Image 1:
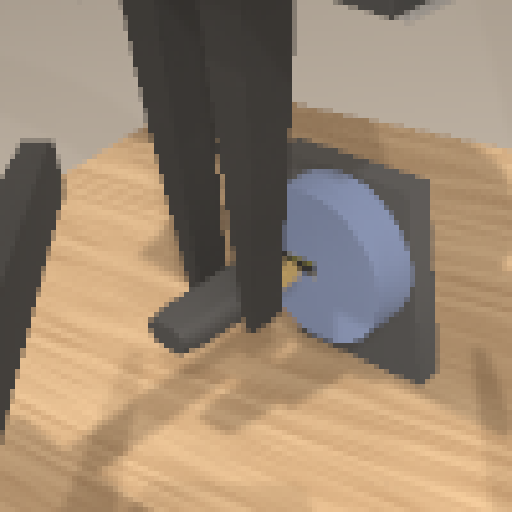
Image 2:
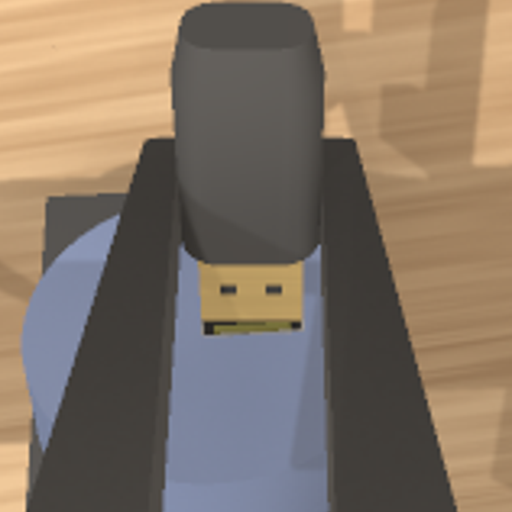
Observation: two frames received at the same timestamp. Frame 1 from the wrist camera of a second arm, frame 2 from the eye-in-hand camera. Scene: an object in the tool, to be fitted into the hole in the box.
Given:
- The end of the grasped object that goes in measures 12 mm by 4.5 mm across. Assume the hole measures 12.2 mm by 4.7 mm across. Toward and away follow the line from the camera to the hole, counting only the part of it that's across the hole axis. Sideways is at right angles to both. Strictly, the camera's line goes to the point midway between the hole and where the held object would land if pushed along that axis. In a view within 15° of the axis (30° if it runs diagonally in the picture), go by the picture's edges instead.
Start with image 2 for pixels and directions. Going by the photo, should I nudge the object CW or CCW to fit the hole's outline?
Nudge it 4° CCW.

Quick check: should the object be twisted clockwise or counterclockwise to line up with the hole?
counterclockwise

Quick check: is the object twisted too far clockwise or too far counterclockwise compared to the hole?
clockwise

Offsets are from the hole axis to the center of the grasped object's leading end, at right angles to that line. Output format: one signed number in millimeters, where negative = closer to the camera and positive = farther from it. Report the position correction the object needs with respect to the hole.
3.5

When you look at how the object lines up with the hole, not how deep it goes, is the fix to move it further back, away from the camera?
Yes
